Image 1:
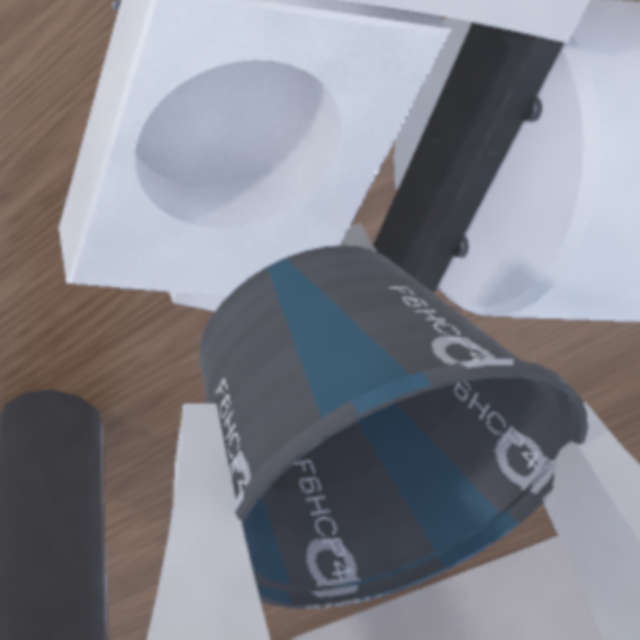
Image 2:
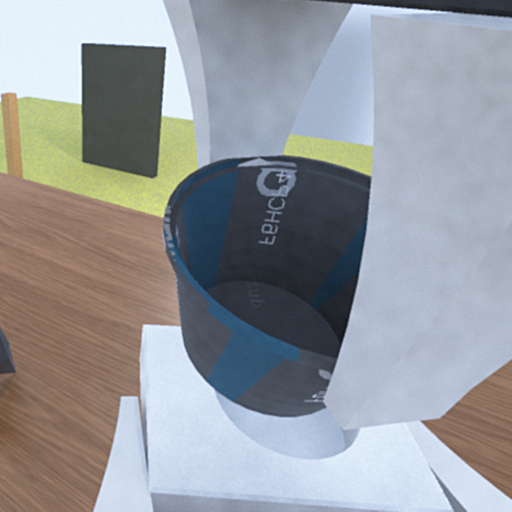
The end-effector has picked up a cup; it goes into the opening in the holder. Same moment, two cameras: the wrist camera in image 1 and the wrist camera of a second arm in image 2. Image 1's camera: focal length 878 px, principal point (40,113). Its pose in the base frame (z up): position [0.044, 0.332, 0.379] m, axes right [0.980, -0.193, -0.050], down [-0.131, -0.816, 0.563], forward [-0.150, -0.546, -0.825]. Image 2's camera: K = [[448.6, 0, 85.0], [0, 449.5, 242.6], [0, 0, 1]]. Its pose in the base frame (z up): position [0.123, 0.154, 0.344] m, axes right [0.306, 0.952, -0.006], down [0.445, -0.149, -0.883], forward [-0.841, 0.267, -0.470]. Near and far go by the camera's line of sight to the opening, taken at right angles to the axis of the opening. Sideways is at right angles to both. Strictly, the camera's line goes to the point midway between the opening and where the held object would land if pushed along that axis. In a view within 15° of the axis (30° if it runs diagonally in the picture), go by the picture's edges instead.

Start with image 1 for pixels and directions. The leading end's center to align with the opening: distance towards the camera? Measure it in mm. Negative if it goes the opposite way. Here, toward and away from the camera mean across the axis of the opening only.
+16

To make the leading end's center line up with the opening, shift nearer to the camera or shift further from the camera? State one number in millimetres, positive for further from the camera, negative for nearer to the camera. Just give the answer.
-16

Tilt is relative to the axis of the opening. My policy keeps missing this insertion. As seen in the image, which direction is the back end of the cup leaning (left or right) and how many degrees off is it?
Right, 8 degrees

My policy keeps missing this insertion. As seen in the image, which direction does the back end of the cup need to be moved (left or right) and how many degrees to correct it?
Left, 8 degrees
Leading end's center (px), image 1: (301,326)
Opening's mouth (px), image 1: (238,149)
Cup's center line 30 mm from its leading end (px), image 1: (400,489)
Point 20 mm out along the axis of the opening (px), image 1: (269,223)
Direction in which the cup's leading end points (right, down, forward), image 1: [-0.22, -0.56, 0.80]
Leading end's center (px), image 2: (261,340)
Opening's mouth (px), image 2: (284,392)
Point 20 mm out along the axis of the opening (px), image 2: (304,342)
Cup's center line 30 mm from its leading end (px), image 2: (309,244)
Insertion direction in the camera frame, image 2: [0.00, 0.82, 0.58]
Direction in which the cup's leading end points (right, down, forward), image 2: [-0.02, 0.72, 0.69]
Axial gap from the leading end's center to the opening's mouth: 28 mm
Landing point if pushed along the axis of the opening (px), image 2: (237,415)
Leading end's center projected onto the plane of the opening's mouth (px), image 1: (254,212)
